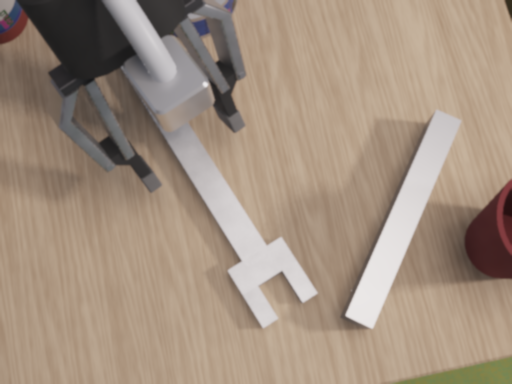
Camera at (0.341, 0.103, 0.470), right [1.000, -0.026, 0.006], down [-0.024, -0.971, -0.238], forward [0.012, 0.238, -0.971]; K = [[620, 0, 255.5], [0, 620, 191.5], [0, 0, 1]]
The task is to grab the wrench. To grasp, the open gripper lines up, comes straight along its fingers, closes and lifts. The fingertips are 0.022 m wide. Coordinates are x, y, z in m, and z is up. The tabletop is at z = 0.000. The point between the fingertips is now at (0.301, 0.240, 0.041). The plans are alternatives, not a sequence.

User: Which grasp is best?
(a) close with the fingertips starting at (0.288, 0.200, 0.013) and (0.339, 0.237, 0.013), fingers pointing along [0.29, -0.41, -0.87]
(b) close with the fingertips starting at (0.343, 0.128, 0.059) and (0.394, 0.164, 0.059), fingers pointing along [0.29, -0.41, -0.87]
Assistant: (a)

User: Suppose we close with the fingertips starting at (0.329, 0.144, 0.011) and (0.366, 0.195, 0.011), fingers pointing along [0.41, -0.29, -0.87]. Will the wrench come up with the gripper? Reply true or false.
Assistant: false

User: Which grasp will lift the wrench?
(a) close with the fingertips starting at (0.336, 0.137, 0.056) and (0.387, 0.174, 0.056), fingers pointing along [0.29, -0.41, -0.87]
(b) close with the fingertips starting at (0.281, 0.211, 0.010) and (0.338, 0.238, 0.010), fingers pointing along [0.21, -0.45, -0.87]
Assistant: (b)
